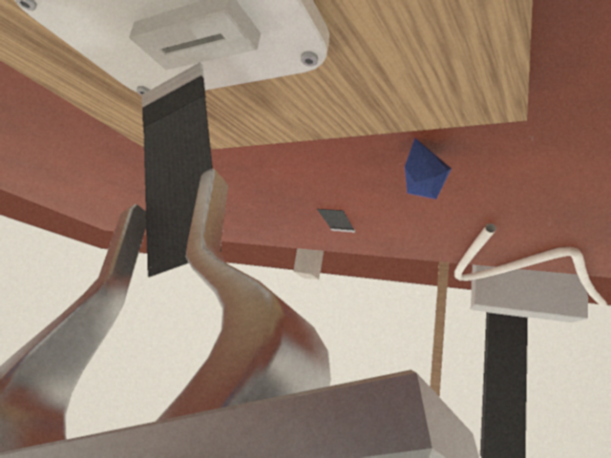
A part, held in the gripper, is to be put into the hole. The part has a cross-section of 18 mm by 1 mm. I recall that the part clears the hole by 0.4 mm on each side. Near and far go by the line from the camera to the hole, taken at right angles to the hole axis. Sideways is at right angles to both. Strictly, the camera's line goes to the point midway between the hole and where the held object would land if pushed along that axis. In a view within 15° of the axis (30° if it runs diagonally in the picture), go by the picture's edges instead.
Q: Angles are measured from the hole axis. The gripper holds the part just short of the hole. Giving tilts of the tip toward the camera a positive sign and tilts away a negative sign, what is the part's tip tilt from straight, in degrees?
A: -15.6°
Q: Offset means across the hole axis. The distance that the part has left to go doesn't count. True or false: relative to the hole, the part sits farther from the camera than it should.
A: True
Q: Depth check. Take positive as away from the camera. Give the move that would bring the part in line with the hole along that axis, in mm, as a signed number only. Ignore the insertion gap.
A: -5.2
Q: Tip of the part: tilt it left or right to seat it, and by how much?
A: Right by 13.8°
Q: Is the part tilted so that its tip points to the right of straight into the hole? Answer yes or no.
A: no
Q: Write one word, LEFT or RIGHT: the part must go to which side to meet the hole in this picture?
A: RIGHT
